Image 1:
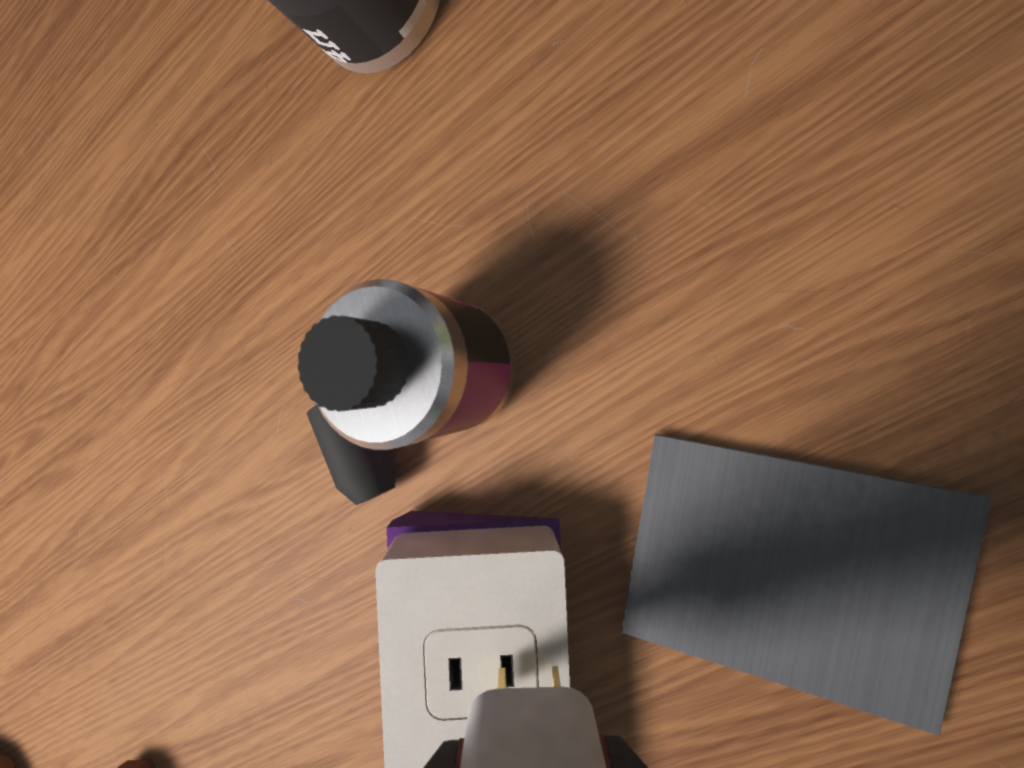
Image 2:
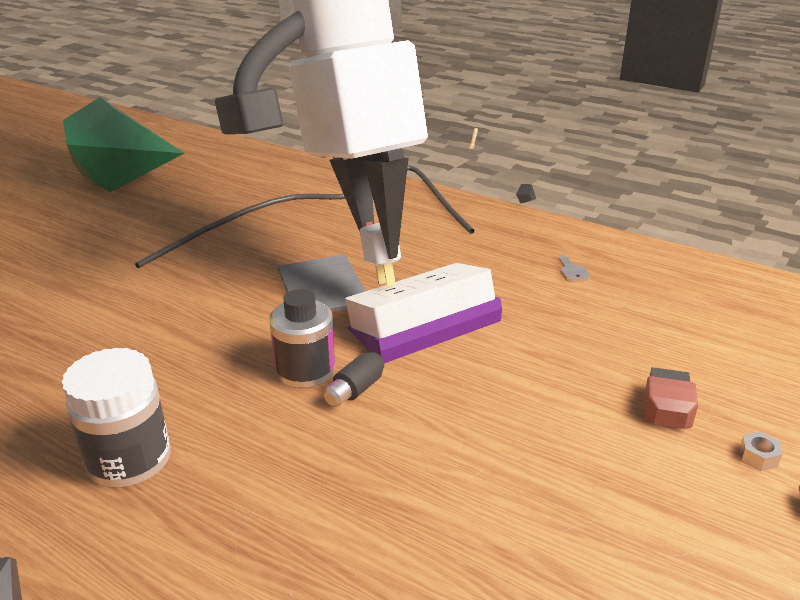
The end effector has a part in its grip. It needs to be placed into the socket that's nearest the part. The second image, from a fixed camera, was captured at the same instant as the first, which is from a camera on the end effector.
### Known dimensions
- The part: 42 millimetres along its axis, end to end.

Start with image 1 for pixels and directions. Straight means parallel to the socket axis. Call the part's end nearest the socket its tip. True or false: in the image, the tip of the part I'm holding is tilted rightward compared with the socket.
True

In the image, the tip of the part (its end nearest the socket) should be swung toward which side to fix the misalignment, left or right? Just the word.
left

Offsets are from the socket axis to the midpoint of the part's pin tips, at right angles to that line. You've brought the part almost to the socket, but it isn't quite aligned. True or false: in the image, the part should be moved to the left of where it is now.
True

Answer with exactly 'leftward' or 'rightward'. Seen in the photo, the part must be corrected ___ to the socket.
leftward

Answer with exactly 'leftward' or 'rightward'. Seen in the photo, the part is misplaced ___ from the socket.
rightward
